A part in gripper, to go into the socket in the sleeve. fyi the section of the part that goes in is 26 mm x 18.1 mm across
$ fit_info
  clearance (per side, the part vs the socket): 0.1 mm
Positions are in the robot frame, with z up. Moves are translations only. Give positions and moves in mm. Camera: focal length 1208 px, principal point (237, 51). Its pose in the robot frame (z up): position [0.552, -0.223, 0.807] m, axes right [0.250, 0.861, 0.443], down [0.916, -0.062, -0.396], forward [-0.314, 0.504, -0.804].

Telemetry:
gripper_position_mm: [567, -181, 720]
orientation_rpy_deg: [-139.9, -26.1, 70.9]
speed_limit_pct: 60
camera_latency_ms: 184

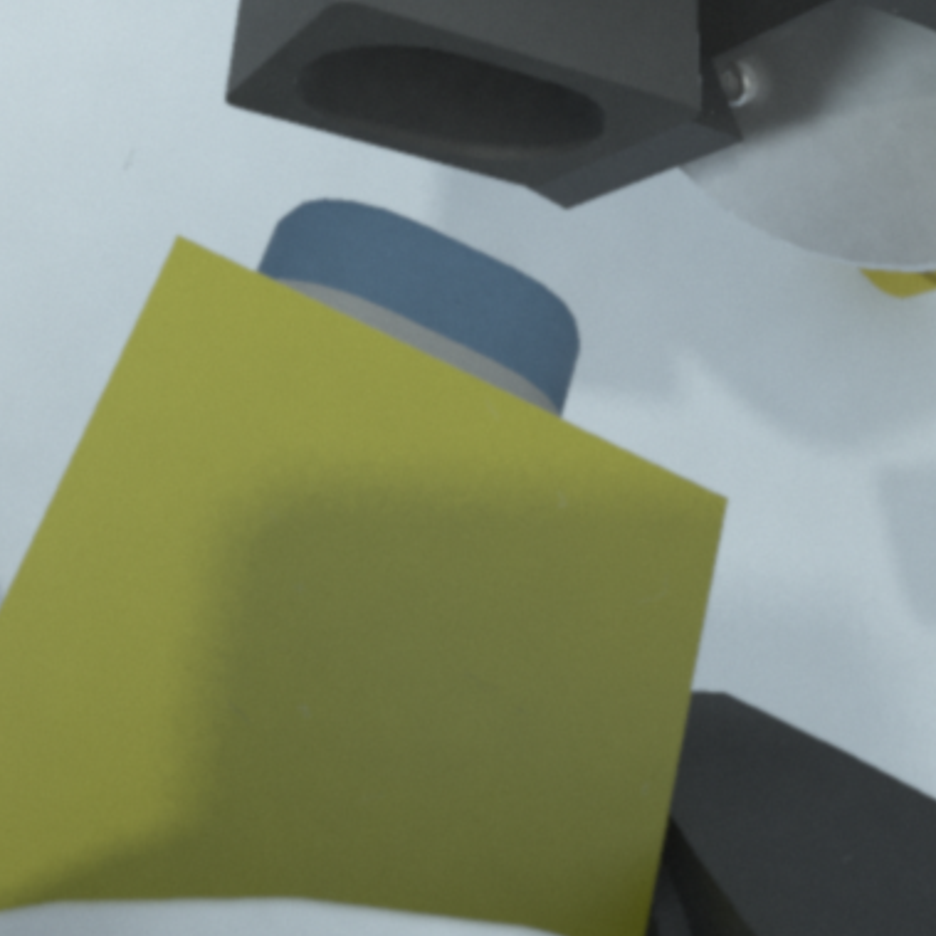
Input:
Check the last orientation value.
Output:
[-139.9, -26.1, 70.9]
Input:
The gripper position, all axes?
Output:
[567, -181, 720]
